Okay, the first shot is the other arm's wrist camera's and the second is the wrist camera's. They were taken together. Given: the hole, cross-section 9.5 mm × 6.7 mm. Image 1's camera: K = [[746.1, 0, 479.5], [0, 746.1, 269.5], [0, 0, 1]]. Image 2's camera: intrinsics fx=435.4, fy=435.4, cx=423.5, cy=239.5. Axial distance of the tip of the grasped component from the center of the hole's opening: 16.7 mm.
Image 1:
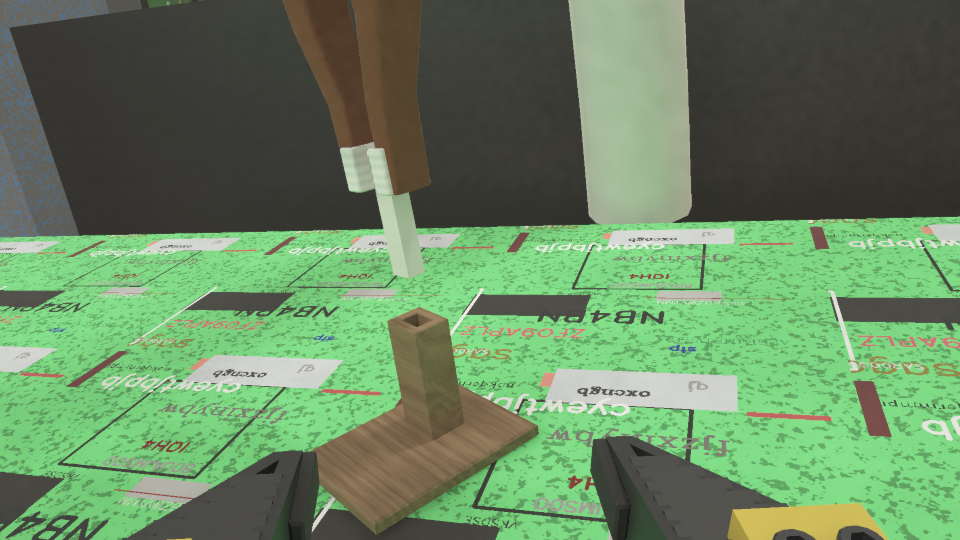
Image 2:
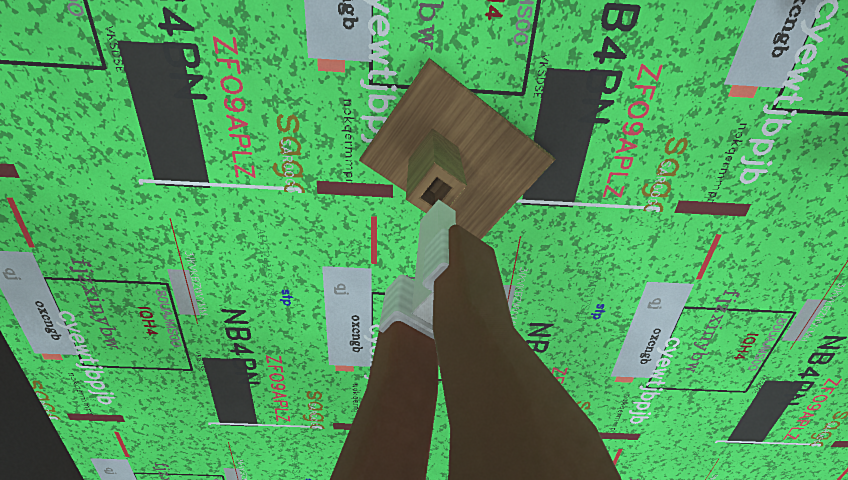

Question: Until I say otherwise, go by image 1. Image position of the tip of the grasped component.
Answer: (409, 274)
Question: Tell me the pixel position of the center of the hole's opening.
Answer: (417, 319)
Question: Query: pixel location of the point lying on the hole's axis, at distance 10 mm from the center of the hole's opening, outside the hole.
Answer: (412, 292)
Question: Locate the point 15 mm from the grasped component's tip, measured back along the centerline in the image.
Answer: (400, 231)
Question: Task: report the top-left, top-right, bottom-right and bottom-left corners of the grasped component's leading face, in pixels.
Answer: (393, 275), (409, 269), (425, 272), (409, 279)
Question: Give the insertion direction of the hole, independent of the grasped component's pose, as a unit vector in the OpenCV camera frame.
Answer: [0.12, 0.92, 0.36]
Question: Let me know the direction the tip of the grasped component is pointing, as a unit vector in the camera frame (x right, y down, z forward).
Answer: [0.17, 0.94, 0.30]
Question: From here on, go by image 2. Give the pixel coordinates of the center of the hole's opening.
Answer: (436, 193)
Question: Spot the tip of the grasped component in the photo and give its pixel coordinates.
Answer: (437, 215)
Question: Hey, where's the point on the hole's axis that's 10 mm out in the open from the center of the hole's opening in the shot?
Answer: (437, 205)
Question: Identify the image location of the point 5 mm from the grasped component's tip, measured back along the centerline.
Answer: (437, 223)
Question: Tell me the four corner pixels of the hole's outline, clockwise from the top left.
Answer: (436, 177), (452, 188), (435, 208), (420, 198)
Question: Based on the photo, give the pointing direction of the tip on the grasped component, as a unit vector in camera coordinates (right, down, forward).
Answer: [0.04, -0.55, 0.83]
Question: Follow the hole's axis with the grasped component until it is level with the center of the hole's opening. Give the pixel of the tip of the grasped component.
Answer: (436, 193)
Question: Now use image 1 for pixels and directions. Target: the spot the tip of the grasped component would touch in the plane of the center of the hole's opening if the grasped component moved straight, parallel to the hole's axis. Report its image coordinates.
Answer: (417, 319)
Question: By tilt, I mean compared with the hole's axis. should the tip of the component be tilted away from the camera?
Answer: yes
